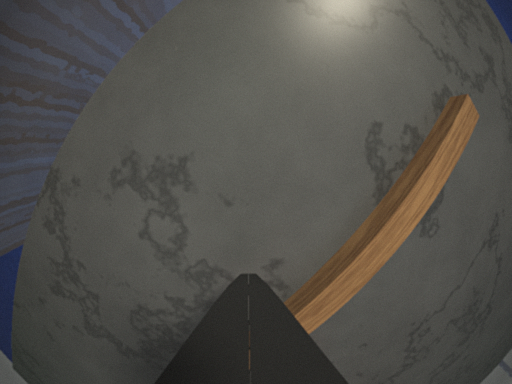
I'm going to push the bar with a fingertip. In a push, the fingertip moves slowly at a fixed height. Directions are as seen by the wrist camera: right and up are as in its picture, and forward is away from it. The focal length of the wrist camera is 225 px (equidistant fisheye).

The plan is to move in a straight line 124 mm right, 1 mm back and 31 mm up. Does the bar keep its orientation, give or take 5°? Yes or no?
Yes
